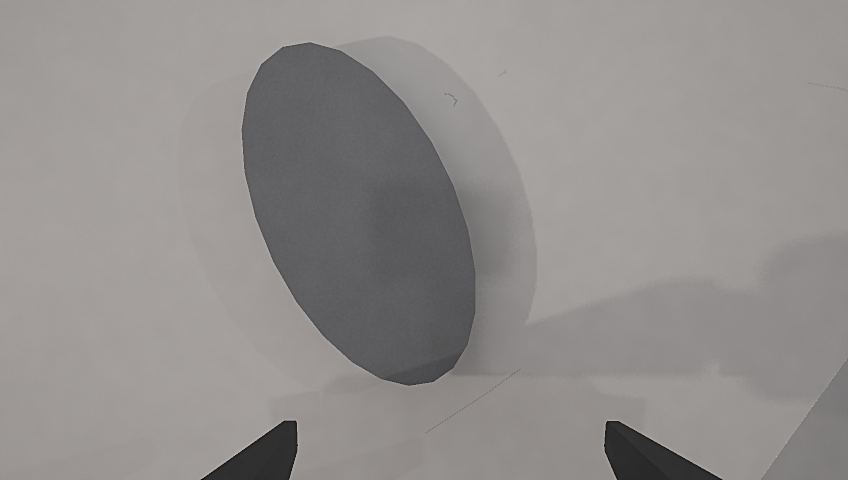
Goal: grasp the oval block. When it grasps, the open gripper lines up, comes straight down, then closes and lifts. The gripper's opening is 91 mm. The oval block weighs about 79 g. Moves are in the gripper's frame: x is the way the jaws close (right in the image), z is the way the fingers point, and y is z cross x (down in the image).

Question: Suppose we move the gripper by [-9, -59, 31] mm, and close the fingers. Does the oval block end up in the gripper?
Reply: No
